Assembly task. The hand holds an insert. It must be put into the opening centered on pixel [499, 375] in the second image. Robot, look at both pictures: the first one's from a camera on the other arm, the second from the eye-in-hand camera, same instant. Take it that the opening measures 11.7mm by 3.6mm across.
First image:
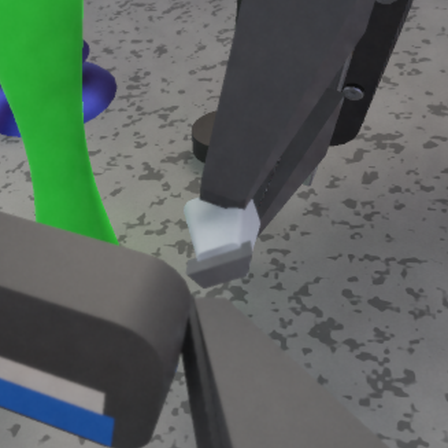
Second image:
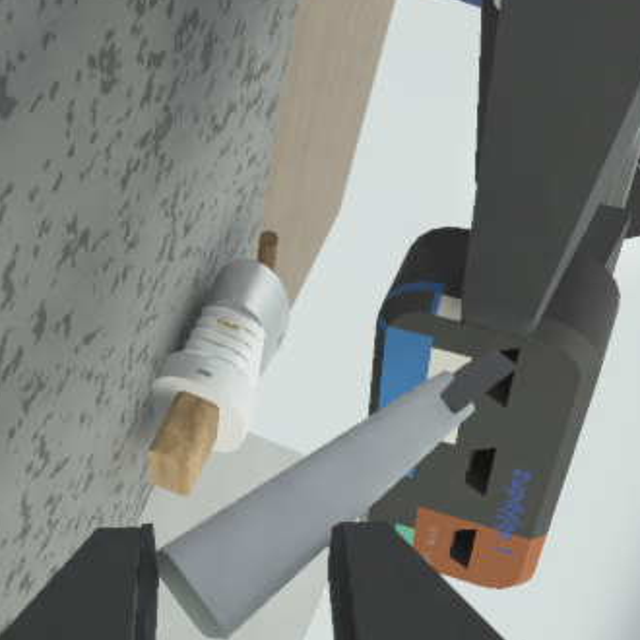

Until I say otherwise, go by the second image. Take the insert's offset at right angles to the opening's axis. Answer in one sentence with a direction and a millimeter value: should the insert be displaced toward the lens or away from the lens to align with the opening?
It should be displaced 12.1 mm away from the lens.

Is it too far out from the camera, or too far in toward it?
Too far in toward the camera, 12.1 mm.

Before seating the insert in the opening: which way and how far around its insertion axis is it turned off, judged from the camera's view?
clockwise 31°

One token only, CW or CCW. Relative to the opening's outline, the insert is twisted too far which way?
CW

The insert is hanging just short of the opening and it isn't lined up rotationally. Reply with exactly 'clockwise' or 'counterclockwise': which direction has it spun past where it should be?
clockwise

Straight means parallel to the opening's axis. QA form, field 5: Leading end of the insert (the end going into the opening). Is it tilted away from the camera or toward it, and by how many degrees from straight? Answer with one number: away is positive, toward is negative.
-11°

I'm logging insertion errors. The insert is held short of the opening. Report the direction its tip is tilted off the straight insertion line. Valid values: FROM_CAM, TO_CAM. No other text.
TO_CAM

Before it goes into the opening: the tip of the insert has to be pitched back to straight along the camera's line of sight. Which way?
Away from the lens

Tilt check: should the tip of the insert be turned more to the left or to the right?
left

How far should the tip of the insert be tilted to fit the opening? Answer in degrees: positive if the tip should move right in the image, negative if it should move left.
-28°
